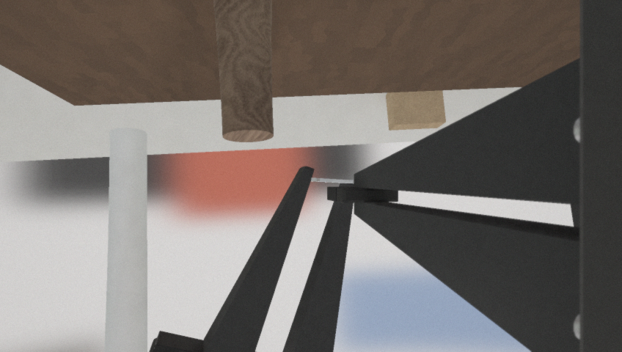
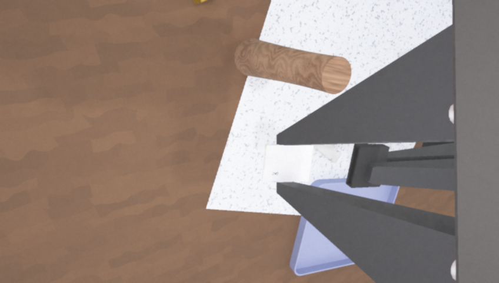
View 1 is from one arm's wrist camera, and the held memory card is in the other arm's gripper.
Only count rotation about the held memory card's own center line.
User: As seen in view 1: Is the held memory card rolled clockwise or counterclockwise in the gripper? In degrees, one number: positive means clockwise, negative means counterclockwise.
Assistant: -16
